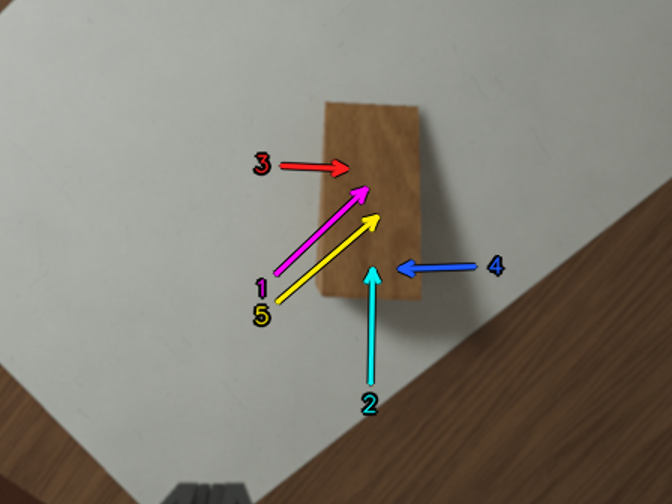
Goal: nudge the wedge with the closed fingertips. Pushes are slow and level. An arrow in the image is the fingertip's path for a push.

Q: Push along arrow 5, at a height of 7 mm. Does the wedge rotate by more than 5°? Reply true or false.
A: true
